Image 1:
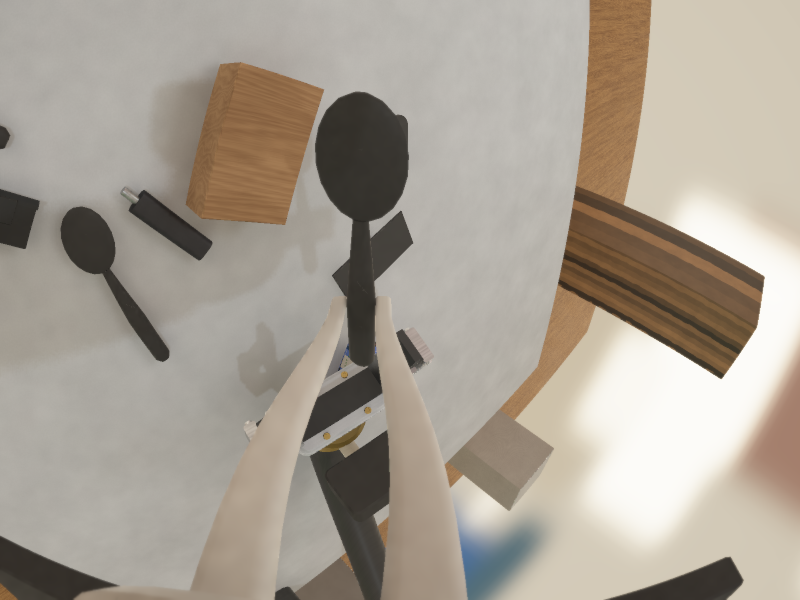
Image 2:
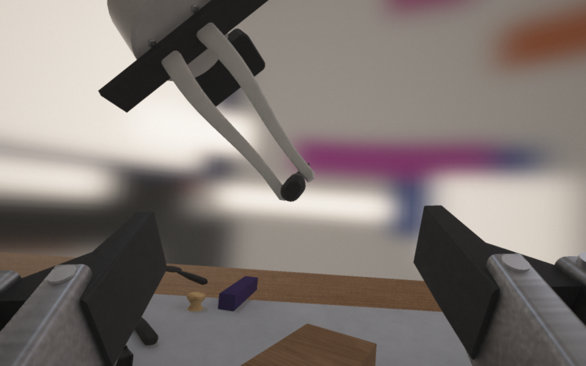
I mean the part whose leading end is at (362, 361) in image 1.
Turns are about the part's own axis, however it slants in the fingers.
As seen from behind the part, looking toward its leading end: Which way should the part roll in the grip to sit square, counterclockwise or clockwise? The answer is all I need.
counterclockwise
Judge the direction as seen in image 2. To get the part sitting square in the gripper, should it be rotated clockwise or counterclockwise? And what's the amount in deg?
14° clockwise
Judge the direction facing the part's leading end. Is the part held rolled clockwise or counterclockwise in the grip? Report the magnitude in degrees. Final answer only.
14° counterclockwise
